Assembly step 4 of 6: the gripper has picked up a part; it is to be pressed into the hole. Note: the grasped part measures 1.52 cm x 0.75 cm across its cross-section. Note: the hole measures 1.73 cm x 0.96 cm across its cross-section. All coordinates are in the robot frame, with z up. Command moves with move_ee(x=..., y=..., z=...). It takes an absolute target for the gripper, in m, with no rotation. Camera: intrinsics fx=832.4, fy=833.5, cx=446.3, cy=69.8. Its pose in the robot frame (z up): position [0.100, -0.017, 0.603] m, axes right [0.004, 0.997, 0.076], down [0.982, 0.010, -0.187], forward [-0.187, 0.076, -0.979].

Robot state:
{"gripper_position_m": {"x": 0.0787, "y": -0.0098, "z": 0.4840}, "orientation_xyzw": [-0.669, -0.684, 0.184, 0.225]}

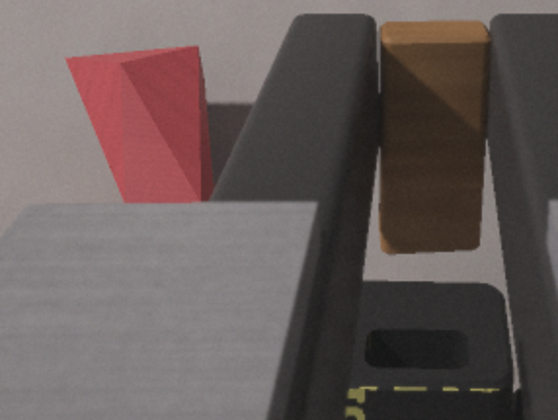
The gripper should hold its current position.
move_ee(x=0.0787, y=-0.0098, z=0.4840)
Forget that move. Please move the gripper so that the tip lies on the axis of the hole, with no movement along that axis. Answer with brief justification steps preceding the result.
Now at {"x": 0.0787, "y": -0.0098, "z": 0.4840}
Move by {"x": -0.0013, "y": -0.0012, "z": -0.0020}
x: 0.0787 - 0.0013 = 0.0774
y: -0.0098 - 0.0012 = -0.0110
z: 0.4840 - 0.0020 = 0.4820
=> move_ee(x=0.0774, y=-0.0110, z=0.4820)
